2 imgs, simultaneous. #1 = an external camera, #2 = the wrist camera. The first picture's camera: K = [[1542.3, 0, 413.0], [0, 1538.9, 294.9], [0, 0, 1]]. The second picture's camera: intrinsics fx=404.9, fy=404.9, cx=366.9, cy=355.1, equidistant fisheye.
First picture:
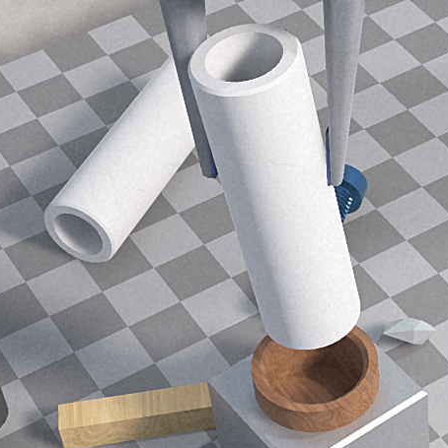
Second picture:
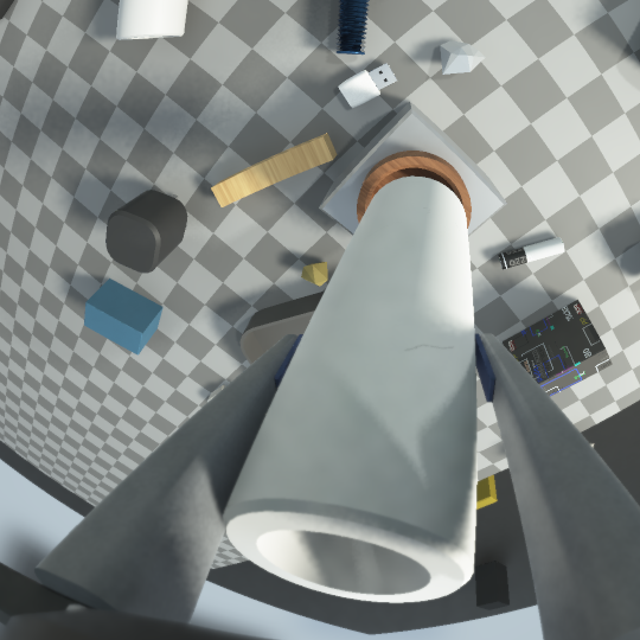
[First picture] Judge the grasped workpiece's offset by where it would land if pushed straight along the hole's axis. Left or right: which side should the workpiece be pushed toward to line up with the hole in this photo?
left
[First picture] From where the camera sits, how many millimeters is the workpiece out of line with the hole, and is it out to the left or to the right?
1.3 mm, to the right
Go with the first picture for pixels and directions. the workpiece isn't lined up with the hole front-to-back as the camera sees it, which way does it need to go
forward, toward the camera
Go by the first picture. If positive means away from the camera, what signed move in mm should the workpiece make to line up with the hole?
-4.0 mm
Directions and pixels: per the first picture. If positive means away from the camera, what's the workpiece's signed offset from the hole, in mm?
+4.0 mm
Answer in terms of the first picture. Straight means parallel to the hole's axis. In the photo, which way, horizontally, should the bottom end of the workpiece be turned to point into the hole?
Left
